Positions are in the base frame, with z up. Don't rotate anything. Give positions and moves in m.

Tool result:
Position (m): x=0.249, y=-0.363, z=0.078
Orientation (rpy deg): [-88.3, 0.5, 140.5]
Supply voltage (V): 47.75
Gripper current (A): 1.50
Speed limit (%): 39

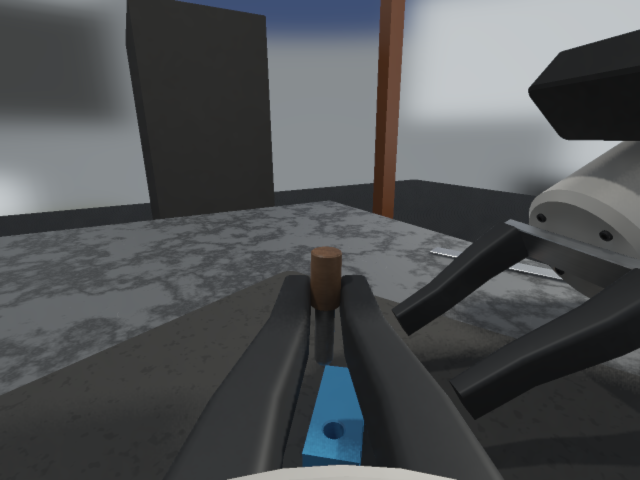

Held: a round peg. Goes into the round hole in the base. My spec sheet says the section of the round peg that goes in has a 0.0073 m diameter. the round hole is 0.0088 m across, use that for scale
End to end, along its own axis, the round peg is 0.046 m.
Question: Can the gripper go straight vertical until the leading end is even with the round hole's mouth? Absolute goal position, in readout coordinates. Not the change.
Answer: x=0.249, y=-0.363, z=0.046
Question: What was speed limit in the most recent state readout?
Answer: 39%
